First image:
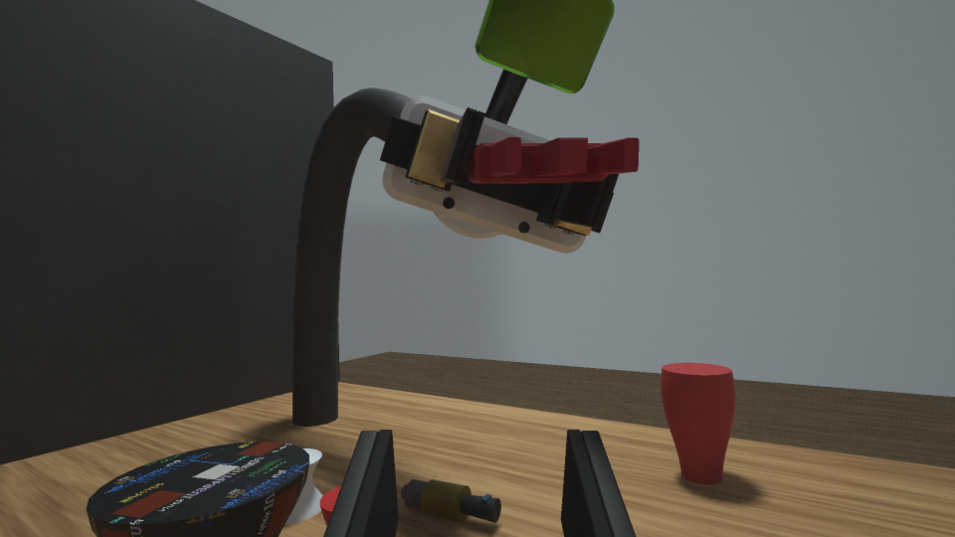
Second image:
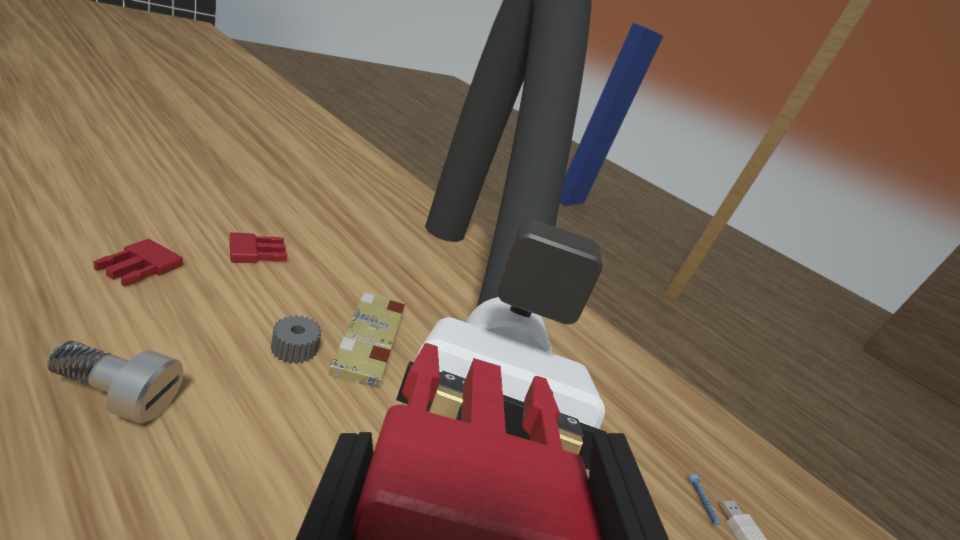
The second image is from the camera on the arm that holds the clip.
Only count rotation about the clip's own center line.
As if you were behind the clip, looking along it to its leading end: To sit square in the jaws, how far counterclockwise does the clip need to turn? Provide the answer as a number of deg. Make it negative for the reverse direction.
19
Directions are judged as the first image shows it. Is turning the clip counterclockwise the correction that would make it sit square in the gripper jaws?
no
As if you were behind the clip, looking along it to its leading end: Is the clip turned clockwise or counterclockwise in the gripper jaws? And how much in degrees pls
19° clockwise
